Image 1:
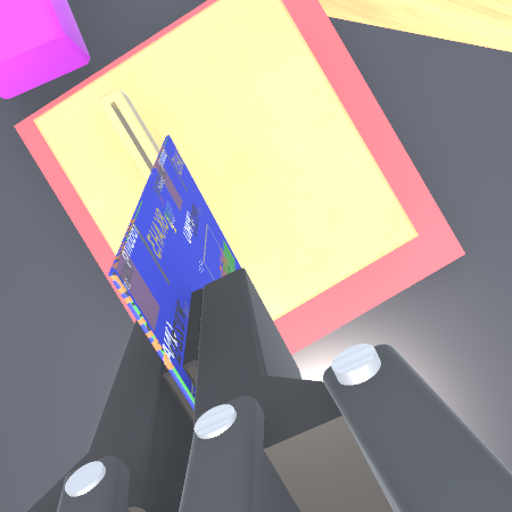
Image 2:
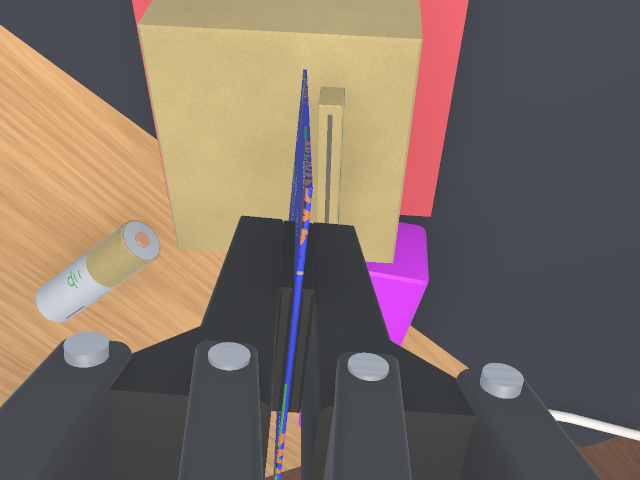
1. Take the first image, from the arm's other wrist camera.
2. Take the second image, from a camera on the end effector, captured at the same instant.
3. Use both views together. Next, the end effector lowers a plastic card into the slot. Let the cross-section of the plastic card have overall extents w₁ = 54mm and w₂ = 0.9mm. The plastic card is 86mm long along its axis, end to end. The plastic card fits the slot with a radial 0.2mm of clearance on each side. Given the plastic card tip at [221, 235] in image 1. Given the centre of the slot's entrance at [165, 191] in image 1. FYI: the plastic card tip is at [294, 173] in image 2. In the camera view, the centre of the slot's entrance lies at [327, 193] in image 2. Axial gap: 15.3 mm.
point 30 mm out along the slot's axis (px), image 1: [141, 182]
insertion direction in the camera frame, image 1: [0.06, -0.09, 0.99]
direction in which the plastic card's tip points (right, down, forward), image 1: [-0.03, -0.41, 0.91]
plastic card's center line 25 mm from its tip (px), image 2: [293, 208]
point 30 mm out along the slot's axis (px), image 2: [319, 264]
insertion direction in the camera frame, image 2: [0.08, -0.68, 0.73]
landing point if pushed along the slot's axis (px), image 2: [300, 140]
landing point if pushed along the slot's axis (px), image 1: [227, 235]
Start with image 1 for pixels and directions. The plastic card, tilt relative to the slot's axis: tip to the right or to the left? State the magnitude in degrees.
left, 5 degrees
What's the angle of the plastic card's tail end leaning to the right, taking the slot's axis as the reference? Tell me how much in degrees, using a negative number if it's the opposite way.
5
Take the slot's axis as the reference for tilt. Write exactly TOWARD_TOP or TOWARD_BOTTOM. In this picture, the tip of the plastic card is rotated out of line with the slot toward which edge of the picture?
TOWARD_TOP
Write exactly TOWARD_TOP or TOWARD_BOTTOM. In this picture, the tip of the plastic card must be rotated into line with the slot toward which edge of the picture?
TOWARD_BOTTOM
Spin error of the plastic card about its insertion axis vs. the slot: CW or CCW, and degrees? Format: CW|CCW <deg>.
CW 5
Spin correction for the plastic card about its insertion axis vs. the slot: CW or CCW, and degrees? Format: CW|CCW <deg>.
CCW 5
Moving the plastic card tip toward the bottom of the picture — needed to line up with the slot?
no
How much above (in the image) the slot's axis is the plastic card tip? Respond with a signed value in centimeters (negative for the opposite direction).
-1.16
